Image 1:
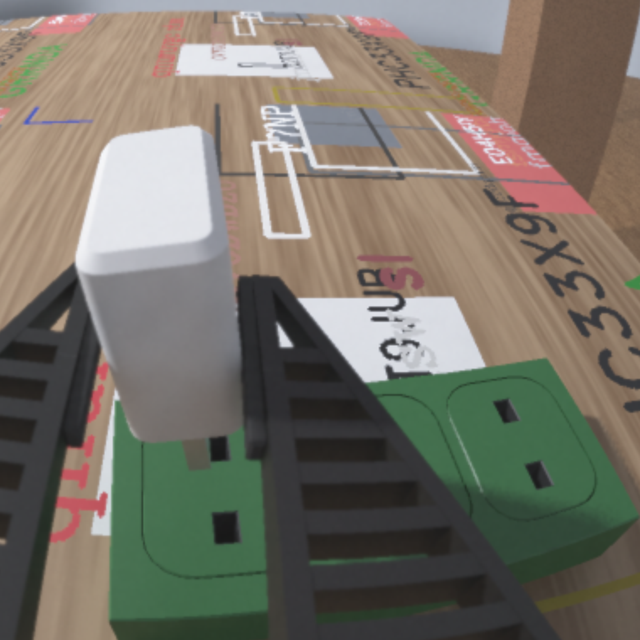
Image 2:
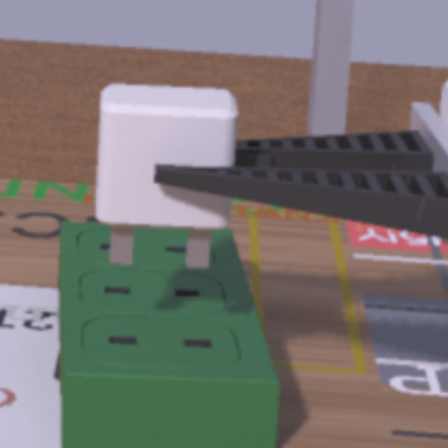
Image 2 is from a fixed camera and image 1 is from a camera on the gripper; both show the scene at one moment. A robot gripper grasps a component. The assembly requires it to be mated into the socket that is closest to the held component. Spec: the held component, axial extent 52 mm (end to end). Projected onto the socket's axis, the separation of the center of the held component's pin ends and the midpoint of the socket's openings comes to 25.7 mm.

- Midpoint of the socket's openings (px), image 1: (222, 485)
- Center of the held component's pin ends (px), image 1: (197, 411)
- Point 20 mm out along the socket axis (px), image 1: (224, 435)
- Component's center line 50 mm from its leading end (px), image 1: (154, 188)
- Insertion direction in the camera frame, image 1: [0.01, 0.82, 0.57]
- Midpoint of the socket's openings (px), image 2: (160, 341)
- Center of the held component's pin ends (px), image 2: (158, 264)
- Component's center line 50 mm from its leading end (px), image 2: (168, 102)
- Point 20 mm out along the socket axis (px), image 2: (164, 276)
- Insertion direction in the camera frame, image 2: [-0.05, 0.98, 0.17]
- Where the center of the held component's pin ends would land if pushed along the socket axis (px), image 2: (153, 348)
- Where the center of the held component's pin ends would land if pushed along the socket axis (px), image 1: (198, 479)
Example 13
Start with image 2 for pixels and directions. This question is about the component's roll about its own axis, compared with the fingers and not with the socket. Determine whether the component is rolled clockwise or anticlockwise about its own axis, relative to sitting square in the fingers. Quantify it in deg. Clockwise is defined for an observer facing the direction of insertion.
Anticlockwise, 3°
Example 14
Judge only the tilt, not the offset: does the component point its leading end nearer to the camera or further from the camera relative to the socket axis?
Further
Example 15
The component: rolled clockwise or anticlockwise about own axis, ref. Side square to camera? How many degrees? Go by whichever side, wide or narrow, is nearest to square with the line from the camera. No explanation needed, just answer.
Anticlockwise, 3°
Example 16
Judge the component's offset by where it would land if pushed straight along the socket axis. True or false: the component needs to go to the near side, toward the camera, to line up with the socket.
False
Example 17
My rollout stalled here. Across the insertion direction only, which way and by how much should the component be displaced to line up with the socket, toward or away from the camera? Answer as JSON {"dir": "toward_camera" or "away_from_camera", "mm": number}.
{"dir": "away_from_camera", "mm": 5.5}
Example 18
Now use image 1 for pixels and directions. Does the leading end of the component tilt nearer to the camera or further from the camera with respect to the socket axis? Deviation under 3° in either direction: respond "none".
none
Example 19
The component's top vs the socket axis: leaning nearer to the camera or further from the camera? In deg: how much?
0°
